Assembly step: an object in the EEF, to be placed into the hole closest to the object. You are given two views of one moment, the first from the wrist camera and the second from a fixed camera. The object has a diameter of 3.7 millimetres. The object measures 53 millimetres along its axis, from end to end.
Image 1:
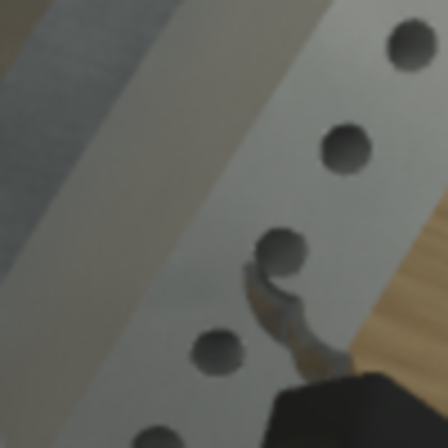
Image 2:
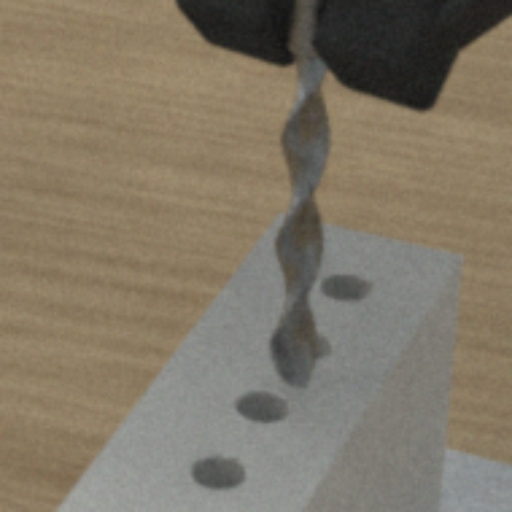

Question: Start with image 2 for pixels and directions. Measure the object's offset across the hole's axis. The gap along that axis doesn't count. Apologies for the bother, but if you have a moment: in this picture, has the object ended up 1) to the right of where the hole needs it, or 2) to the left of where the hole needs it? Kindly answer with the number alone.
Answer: 1

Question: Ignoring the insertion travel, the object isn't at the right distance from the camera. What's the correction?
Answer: Bring it closer to the camera.

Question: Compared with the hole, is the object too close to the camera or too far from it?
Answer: Too far

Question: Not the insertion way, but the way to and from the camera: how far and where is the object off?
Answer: 2 mm too far from the camera
